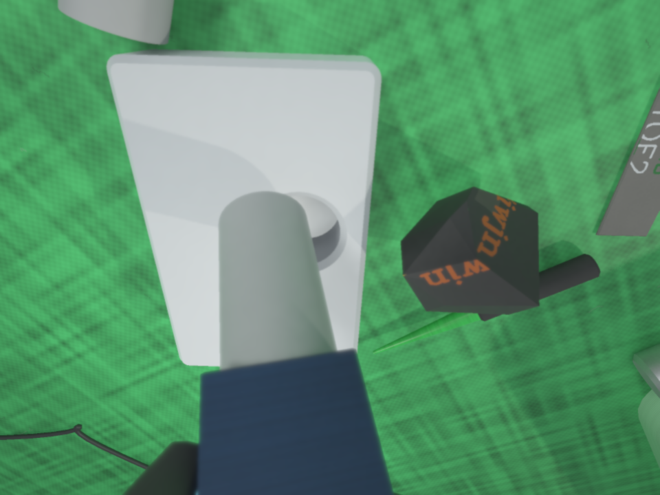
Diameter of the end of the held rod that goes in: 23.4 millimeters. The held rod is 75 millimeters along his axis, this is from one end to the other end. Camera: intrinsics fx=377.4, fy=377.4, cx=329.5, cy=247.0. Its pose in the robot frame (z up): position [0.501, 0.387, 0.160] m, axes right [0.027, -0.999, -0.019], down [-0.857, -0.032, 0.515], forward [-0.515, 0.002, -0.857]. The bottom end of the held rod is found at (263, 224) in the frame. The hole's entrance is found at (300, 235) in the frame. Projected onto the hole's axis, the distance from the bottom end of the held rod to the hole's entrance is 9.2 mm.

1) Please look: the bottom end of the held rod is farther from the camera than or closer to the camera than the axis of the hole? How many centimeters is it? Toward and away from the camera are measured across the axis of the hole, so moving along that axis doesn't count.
0.55 cm closer
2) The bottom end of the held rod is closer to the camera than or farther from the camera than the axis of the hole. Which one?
Closer
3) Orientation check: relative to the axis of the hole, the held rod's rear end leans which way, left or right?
Right
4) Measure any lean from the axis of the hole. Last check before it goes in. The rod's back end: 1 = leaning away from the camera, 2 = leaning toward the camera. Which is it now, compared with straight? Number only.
1
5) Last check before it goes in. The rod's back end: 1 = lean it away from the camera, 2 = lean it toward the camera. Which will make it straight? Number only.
2
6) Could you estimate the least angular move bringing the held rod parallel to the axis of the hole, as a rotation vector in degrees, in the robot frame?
[-13, 18, 0]
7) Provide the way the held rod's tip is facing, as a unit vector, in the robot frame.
[0.30, 0.22, -0.93]
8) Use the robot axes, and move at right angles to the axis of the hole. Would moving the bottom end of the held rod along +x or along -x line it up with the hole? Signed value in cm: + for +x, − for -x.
-0.81
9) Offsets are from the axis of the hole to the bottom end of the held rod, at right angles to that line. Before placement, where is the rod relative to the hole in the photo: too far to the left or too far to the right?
It's too far to the left.
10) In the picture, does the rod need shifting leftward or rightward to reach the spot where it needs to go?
It needs shifting rightward.
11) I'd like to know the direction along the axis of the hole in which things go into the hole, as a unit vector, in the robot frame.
[0.00, 0.00, -1.00]
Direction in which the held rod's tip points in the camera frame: [-0.20, -0.74, 0.64]
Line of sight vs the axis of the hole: 29.7°
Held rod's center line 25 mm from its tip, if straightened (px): (243, 279)
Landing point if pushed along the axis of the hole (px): (269, 210)
